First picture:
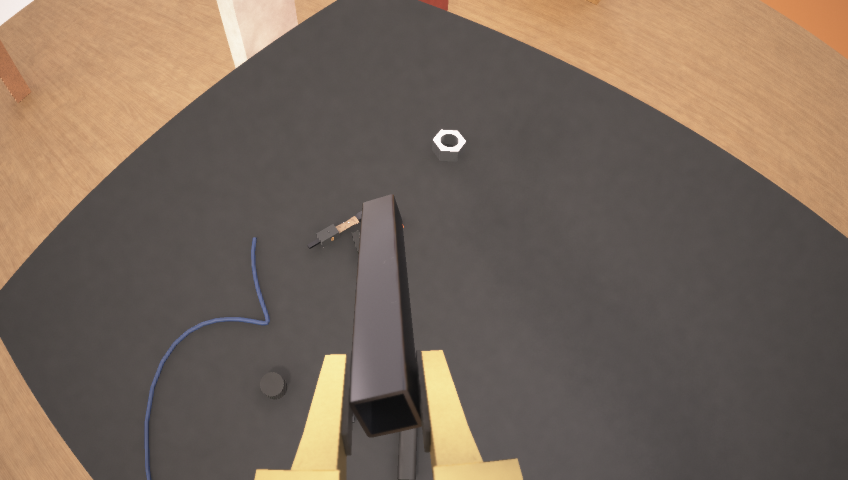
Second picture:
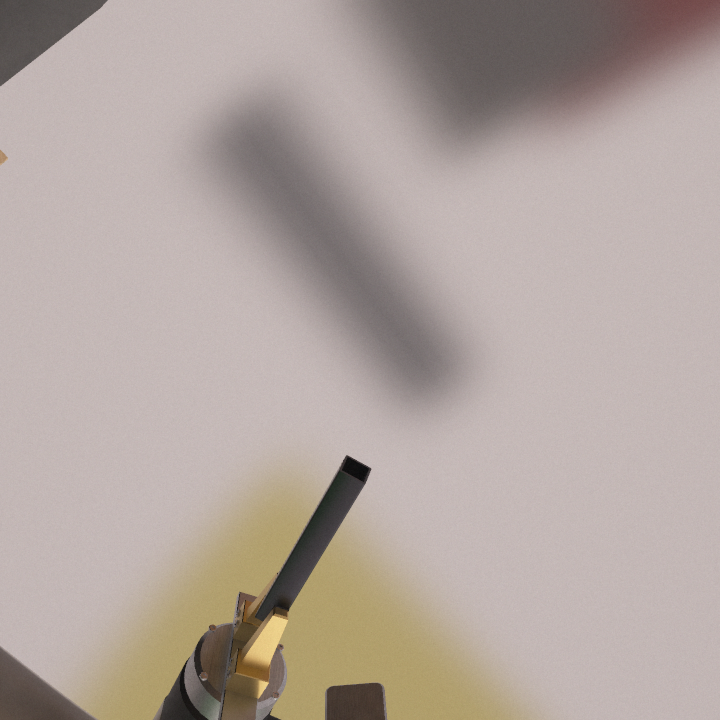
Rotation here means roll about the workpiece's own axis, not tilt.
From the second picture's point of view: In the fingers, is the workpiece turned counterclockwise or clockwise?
Clockwise
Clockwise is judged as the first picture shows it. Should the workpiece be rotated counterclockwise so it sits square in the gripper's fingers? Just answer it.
No
